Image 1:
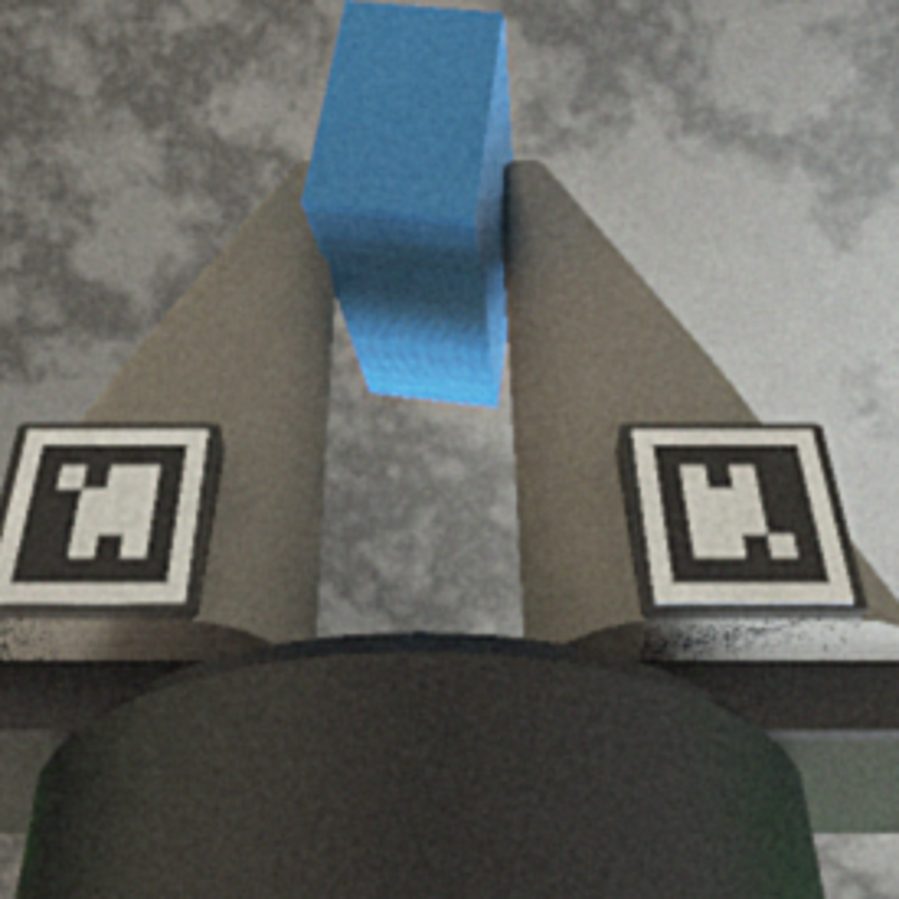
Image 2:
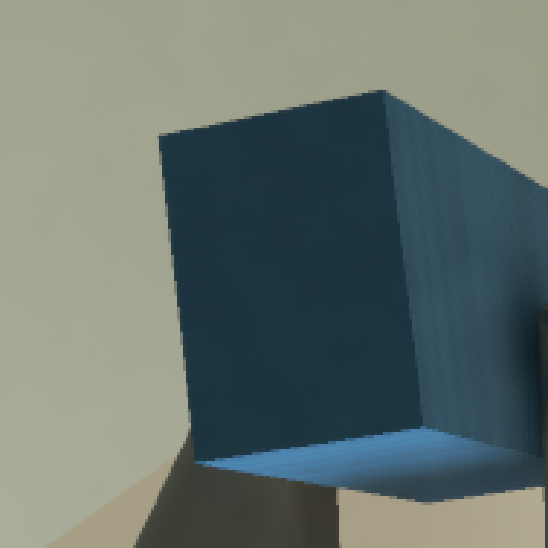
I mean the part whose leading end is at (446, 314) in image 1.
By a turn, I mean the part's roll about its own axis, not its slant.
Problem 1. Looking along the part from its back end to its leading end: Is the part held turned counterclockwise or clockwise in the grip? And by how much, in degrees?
clockwise, 9°
